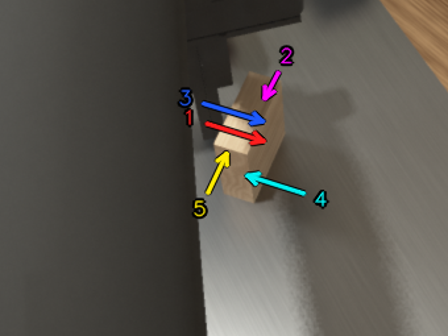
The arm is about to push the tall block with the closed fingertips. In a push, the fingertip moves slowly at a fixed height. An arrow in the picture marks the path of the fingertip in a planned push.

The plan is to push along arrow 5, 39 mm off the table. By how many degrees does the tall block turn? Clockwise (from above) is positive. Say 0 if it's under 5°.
6

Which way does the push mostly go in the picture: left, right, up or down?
up

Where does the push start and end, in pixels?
From (208, 192) to (226, 153)
